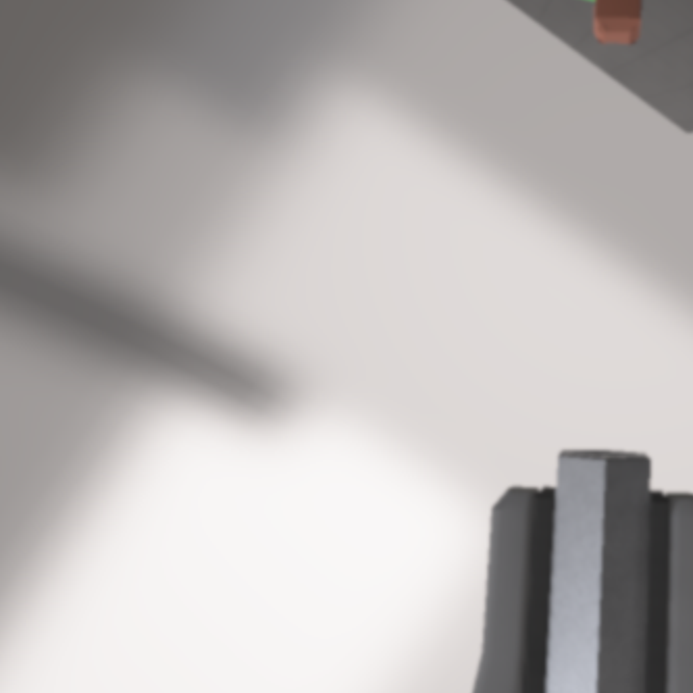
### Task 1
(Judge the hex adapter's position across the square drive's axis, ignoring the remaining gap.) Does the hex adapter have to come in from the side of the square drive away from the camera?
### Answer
Yes
